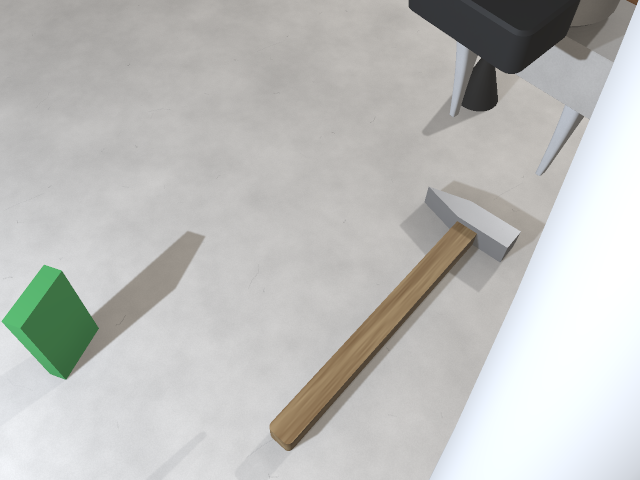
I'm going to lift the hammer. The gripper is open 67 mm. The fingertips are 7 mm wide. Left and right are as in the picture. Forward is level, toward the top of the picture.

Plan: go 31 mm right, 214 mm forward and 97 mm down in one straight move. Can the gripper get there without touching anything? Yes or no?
No
